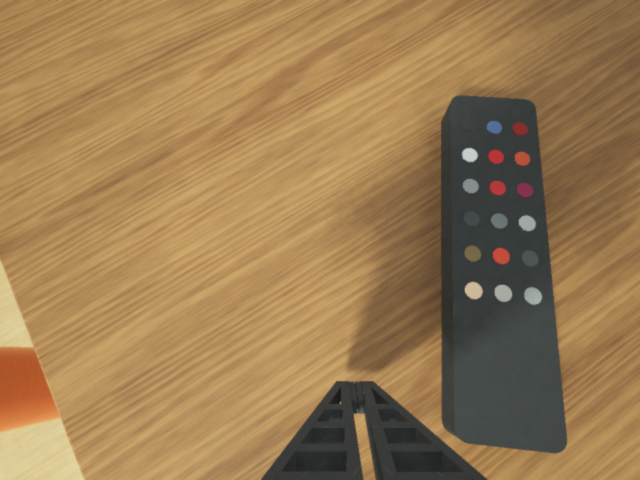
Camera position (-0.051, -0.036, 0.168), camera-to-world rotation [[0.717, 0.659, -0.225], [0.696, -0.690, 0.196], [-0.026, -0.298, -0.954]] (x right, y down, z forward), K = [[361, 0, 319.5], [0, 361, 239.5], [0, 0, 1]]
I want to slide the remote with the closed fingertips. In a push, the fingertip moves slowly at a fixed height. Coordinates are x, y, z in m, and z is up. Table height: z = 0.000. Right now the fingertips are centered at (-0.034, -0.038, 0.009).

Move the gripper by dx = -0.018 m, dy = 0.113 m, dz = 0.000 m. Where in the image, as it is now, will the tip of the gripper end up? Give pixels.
(485, 177)

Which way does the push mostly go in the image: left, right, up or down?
up

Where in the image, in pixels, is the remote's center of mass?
(492, 252)

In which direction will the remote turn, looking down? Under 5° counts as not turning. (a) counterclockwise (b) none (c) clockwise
c

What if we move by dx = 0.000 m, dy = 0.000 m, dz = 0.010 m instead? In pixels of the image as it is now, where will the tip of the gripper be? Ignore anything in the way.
(356, 389)
